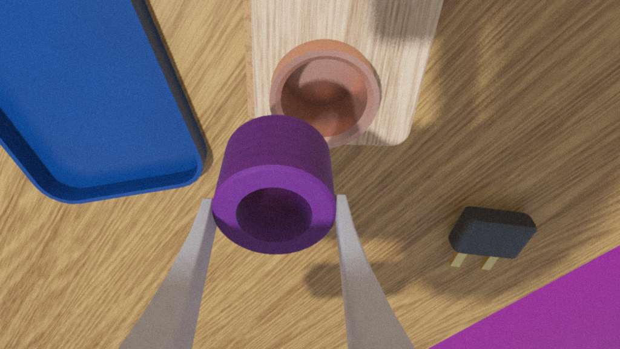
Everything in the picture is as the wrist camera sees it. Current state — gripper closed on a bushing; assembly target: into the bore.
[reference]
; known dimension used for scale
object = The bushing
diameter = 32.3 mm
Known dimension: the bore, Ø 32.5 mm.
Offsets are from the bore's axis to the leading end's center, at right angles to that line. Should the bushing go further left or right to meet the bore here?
right
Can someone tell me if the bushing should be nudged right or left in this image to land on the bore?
It should be nudged right.
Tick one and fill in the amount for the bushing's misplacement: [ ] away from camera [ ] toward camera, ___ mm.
Away from camera, 1.3 mm
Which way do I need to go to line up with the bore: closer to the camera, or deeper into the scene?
Closer to the camera.
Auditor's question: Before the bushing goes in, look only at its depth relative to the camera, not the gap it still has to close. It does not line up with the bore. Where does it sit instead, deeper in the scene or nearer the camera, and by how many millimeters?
Deeper in the scene, 1.3 mm
